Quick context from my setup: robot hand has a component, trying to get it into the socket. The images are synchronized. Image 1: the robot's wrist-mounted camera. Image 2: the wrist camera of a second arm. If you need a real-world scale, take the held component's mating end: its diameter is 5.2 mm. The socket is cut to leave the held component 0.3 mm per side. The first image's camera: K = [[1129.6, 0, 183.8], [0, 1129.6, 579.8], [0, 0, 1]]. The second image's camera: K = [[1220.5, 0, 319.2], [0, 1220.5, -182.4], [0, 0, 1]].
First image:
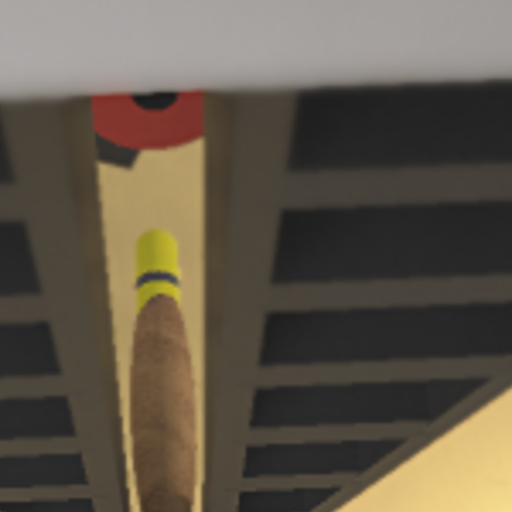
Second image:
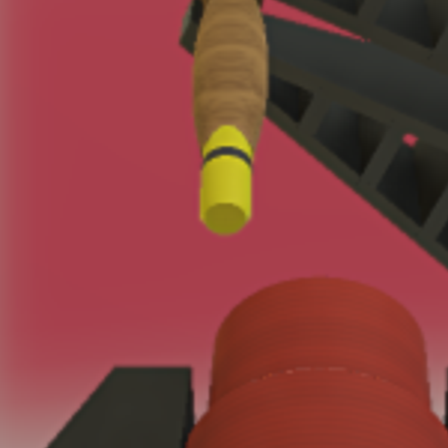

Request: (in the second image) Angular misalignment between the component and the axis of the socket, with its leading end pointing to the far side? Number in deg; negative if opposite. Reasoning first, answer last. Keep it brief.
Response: Leading end at [225, 218]
30 mm back along its center line: [231, 38]
If it were straight, that would be at [242, 41]
The difference has a component of 2.3 px to the near side
At about 6.74 px/mm, that's 2.3 / 6.74 = 0.3 mm
Its tail end leans asin(0.3 / 30) = 1° that way, so its leading end points to the far side
=> +1
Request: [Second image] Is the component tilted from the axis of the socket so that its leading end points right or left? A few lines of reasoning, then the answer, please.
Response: Leading end at [225, 218]
30 mm back along its center line: [231, 38]
If it were straight, that would be at [242, 41]
The difference has a component of 10.7 px left
At about 8.17 px/mm, that's 10.7 / 8.17 = 1.3 mm
Its tail end leans asin(1.3 / 30) = 2° that way, so its leading end points right
=> right
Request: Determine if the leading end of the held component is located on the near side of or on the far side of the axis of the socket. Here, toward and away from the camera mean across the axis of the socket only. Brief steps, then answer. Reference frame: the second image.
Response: The second image: leading end at [225, 218], socket at [319, 352]
The first image: leading end at [155, 240], socket at [154, 92]
Let g be the gap along the axis, d the offset away from the second image's camera, and s the offset to the right in the second image
s ≈ -9.7 mm
In the second image it looks 12.3 mm out along the axis: 0.75 g - 0.66 d - 0.03 s = 12.3
In the first image it looks -0.8 mm across the axis (right is positive): -0.94 d + 0.35 s = -0.8
Solving: g = 13.6 mm, d = -2.8 mm
=> near side
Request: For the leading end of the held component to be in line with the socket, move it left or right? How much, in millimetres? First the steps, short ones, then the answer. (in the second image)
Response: Leading end at [225, 218], socket at [319, 352]
Gap along the axis ≈ 13.5 mm
Pushed straight in, it lands at [214, 326]
Its miss has a component of 106.2 px left
Scale that way ≈ 11.0 px/mm
Offset = 106.2 / 11.0 = 9.7 mm
=> 9.7 mm right
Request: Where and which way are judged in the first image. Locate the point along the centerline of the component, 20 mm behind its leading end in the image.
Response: [161, 384]
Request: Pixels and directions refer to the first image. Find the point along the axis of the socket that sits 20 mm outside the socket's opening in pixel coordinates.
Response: [161, 227]
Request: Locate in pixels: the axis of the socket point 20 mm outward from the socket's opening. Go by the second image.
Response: [319, 197]
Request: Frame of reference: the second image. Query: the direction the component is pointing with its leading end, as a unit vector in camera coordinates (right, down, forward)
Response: [0.04, 0.44, -0.90]
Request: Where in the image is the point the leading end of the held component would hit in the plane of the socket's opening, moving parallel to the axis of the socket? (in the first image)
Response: [151, 154]
